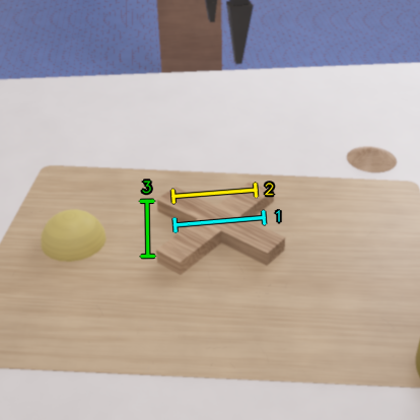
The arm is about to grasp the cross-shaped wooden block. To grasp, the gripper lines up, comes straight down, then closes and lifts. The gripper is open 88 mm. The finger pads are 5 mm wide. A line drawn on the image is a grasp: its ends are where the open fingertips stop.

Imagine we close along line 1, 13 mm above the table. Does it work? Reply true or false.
true
